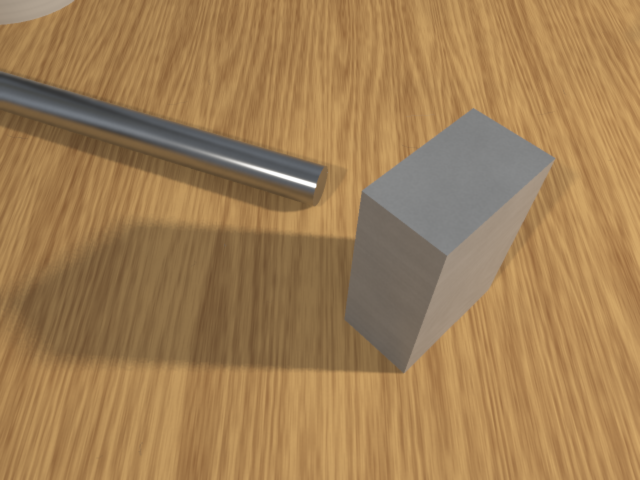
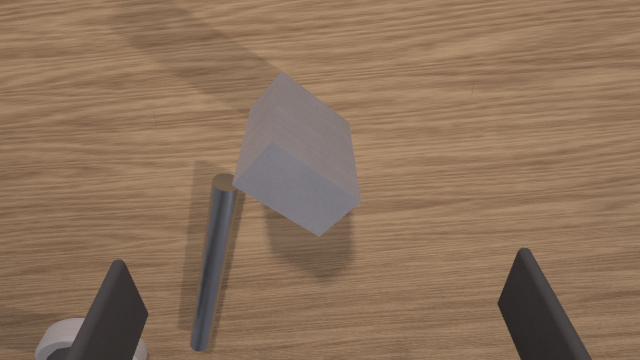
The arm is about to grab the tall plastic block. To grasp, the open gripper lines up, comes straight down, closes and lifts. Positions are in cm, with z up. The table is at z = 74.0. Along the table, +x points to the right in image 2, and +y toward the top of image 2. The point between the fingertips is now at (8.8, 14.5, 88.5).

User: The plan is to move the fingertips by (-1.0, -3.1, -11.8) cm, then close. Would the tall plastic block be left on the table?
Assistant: No

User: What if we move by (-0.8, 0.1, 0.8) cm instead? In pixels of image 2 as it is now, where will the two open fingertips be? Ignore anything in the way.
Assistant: (91, 312) and (486, 301)

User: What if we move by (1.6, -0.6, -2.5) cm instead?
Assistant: (221, 233) and (522, 224)
